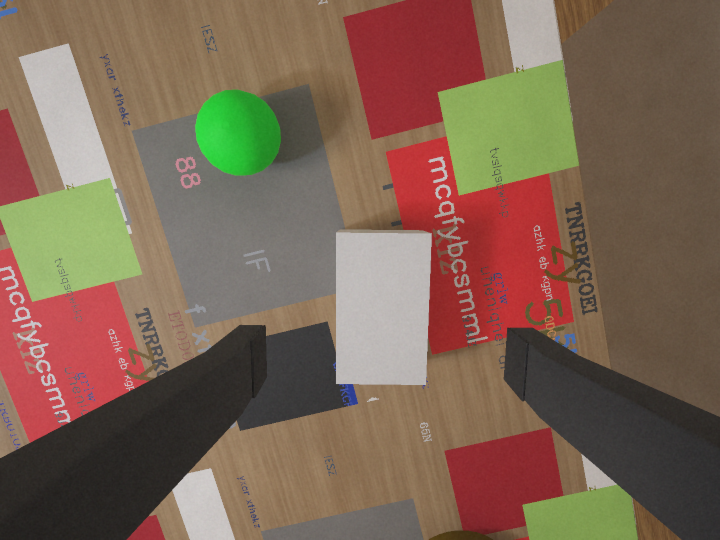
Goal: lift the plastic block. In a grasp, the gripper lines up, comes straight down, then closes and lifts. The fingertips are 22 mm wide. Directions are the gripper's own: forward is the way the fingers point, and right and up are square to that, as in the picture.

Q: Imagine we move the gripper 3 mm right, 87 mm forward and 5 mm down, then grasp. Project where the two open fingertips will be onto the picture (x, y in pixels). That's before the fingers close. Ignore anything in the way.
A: (305, 308) and (458, 309)

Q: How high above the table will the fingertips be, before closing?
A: 43 mm

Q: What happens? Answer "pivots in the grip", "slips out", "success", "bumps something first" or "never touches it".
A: never touches it
